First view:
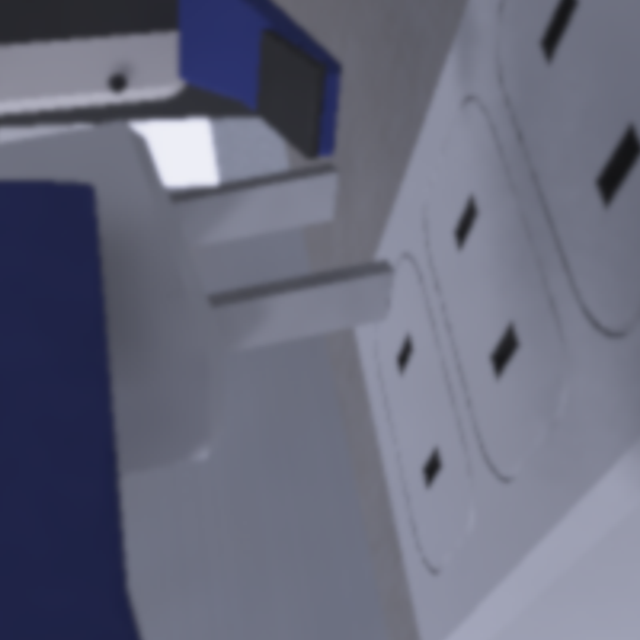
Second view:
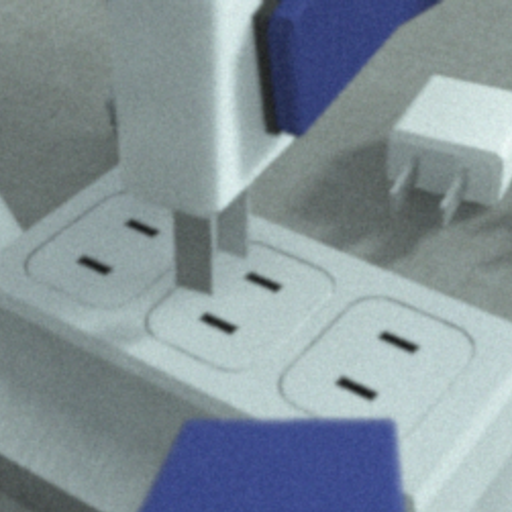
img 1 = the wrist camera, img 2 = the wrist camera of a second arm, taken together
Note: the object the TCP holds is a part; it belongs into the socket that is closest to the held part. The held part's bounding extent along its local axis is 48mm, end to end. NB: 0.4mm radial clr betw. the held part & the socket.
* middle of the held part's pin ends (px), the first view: (361, 237)
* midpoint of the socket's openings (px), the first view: (484, 284)
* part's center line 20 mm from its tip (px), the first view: (149, 279)
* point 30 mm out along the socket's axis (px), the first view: (147, 298)
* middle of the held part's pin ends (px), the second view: (214, 271)
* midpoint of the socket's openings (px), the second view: (241, 302)
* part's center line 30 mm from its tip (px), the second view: (211, 84)
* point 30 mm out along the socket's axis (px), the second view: (221, 146)
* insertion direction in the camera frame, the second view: [-0.01, 0.62, 0.79]
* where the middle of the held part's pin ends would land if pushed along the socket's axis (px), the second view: (221, 318)
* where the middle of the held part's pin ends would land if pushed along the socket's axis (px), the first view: (470, 233)
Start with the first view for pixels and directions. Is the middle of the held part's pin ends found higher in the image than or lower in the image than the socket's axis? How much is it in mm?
higher, 4.6 mm
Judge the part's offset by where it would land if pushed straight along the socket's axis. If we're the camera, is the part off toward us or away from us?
away from us
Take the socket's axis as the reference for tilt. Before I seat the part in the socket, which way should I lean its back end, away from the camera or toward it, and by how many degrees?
Away from the camera, by 5 degrees.
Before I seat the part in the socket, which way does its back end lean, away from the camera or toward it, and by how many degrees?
Toward the camera, by 5 degrees.
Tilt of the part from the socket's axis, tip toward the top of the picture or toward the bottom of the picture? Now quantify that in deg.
up, 8°
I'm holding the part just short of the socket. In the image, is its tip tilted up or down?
Up
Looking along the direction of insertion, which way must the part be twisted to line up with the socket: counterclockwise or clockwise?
clockwise
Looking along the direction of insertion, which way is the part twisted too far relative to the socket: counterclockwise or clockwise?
counterclockwise
